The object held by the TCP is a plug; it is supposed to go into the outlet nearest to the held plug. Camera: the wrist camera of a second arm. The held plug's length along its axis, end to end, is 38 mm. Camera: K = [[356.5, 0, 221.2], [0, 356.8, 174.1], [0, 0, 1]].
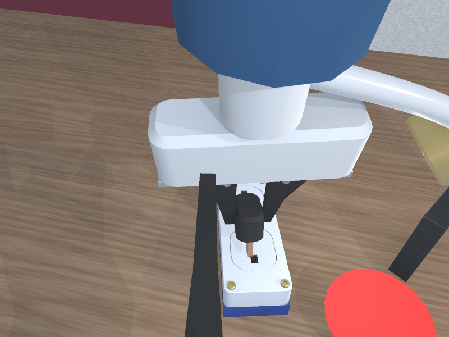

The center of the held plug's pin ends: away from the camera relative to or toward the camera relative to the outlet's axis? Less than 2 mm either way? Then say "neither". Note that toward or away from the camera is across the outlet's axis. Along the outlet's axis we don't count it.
Toward
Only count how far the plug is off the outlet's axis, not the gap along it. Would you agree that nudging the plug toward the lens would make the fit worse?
Yes
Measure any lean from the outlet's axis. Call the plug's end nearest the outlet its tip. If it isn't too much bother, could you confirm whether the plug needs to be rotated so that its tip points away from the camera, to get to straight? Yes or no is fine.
Yes
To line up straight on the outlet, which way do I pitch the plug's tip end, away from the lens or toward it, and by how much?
Away from the lens, 8°
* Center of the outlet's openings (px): [252, 248]
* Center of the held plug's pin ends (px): [247, 244]
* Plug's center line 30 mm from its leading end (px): [248, 213]
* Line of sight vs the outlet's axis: 40°
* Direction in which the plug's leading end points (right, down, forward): [0.03, 0.87, 0.49]
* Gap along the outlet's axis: 0.87 cm
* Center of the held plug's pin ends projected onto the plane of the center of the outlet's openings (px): [247, 251]
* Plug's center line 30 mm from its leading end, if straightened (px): [250, 217]
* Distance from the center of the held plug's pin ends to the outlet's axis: 0.60 cm
